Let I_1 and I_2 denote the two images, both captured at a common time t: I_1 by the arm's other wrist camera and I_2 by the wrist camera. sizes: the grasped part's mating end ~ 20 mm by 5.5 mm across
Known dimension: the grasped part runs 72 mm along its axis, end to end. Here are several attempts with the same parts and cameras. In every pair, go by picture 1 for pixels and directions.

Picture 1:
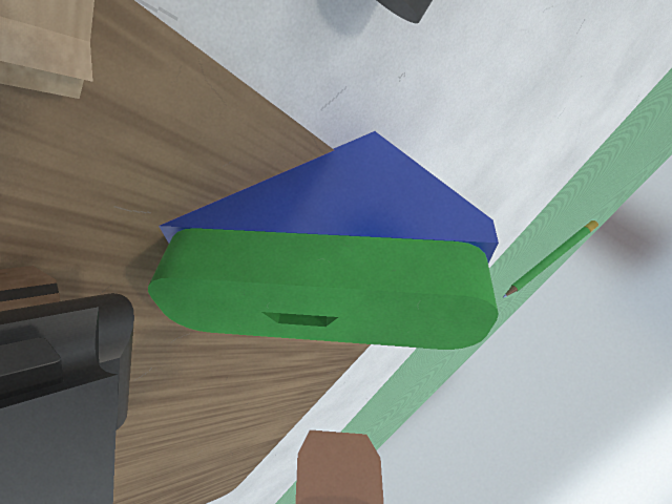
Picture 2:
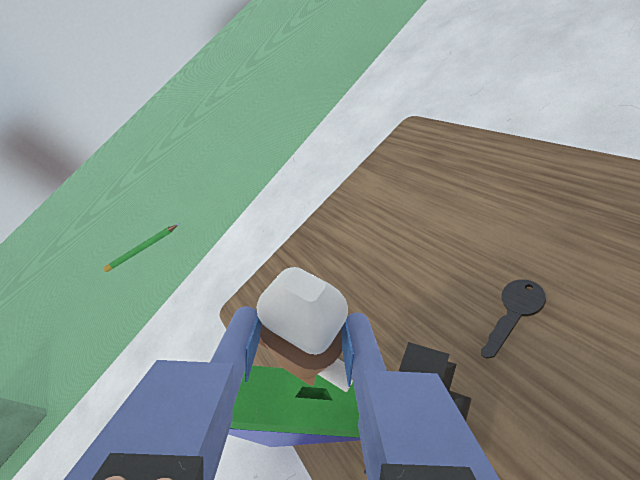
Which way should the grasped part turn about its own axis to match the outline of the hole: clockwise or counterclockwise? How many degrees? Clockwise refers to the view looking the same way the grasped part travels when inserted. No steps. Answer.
30.0 degrees counterclockwise
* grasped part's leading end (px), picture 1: (334, 433)
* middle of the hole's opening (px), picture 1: (300, 319)

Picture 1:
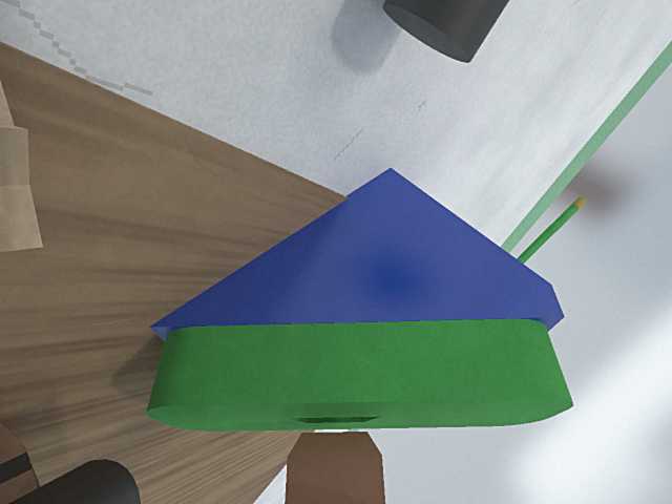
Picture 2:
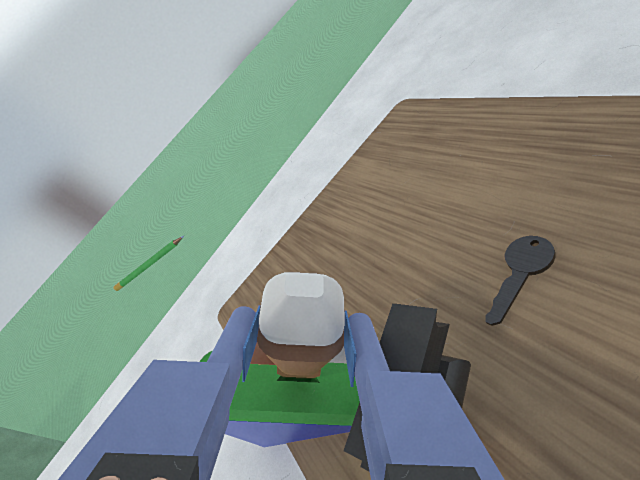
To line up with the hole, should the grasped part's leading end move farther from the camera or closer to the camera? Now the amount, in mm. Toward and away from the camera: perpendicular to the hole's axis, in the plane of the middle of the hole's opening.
0.0 mm
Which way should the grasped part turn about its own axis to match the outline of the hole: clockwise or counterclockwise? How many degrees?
0.0 degrees
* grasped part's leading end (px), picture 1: (334, 433)
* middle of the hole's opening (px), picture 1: (334, 420)

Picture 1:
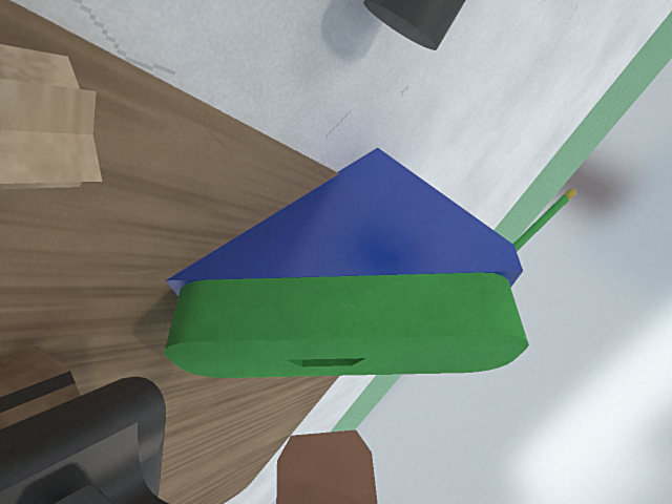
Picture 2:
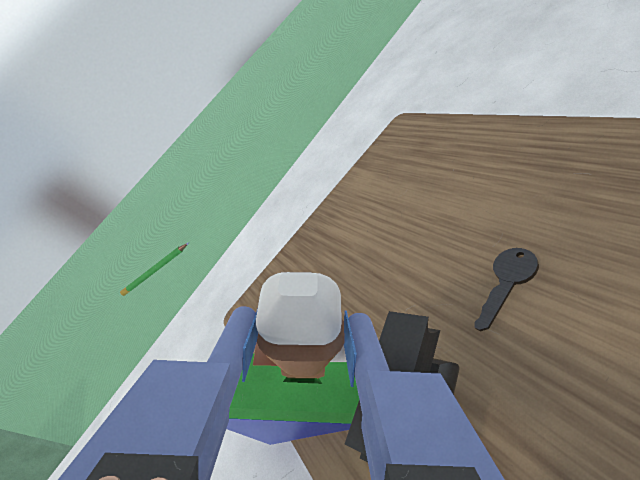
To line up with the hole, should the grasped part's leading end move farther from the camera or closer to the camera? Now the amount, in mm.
5.7 mm farther
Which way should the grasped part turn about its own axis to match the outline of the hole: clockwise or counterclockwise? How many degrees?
0.0 degrees
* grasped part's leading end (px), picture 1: (324, 434)
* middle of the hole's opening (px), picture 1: (326, 362)

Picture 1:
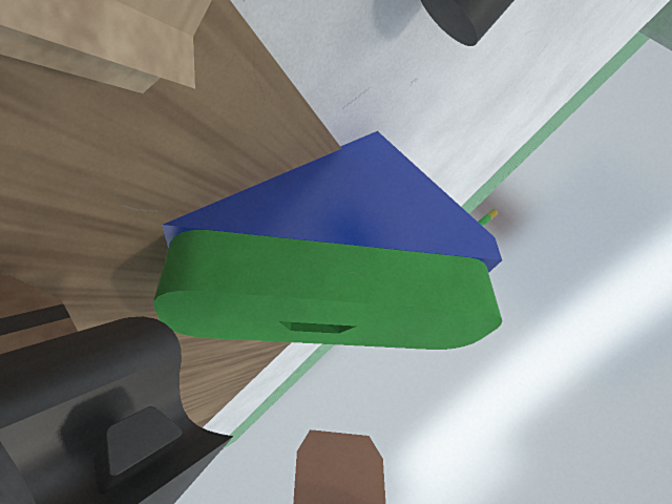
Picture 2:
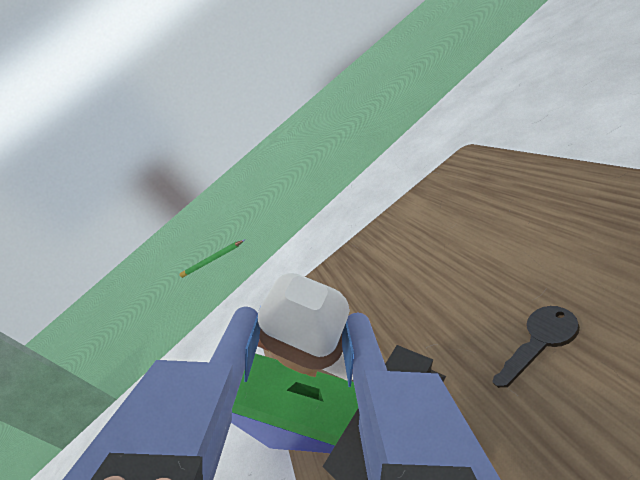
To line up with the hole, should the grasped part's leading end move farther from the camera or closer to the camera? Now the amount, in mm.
1.1 mm closer
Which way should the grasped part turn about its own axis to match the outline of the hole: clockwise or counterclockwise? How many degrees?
6.7 degrees counterclockwise
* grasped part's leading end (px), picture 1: (337, 434)
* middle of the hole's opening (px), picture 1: (316, 328)

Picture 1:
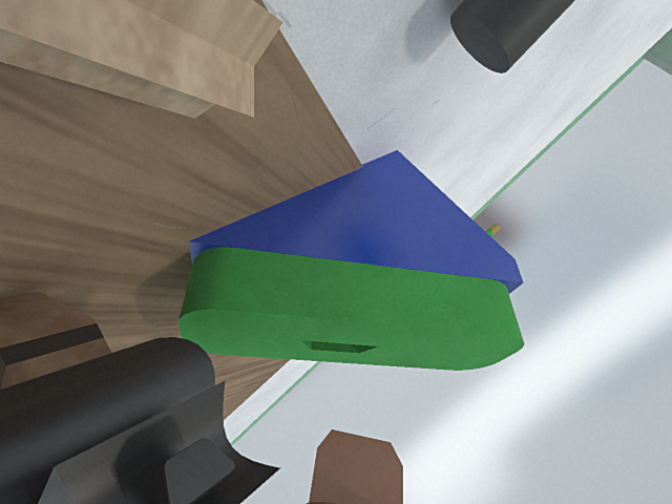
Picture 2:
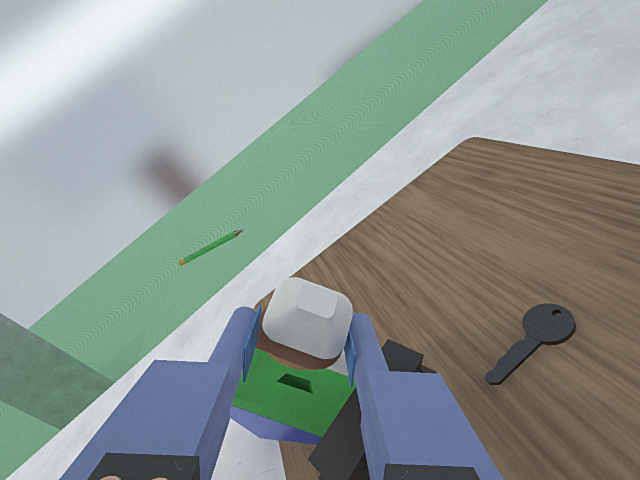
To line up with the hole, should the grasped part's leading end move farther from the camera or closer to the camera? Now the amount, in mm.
2.3 mm closer
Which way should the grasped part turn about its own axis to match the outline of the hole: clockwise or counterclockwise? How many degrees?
1.2 degrees clockwise
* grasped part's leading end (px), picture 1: (359, 438)
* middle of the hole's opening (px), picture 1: (338, 347)
